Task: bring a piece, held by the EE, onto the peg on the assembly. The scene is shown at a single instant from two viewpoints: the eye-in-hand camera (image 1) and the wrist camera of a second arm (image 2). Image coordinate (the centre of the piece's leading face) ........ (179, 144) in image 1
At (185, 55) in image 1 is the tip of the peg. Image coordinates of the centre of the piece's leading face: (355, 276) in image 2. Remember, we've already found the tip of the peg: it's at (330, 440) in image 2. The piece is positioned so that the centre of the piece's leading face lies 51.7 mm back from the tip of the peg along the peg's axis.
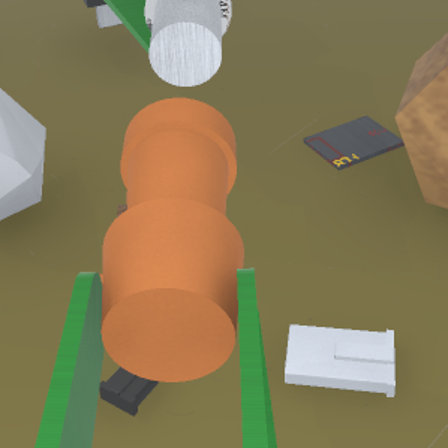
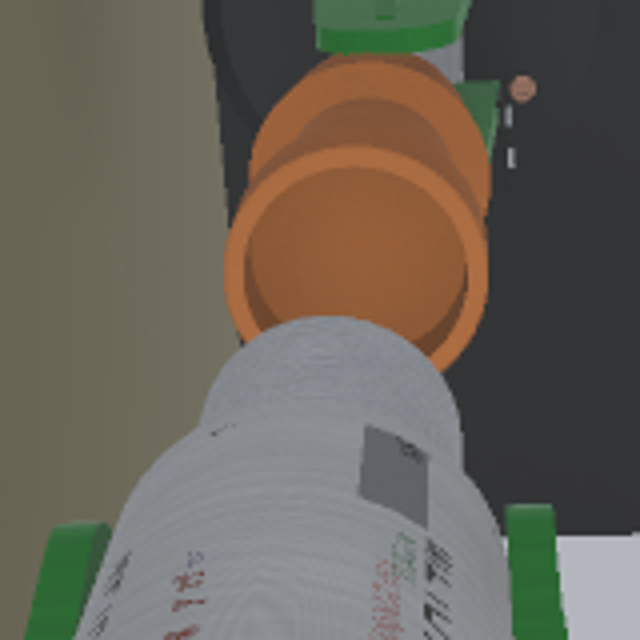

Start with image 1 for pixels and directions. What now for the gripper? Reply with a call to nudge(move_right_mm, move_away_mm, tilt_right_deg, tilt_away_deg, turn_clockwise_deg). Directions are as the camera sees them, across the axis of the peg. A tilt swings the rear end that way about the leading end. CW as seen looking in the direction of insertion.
nudge(0.0, 0.0, 0, 0, 0)
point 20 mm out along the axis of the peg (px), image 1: (183, 86)
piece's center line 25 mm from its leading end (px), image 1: (176, 202)
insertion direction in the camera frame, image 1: [0.04, -0.55, 0.84]
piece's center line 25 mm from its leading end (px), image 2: (363, 218)
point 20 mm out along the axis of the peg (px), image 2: (341, 368)
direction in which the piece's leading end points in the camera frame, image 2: [-0.05, 0.25, -0.97]
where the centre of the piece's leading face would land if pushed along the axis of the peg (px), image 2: (330, 440)
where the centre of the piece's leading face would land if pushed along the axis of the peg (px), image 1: (185, 55)
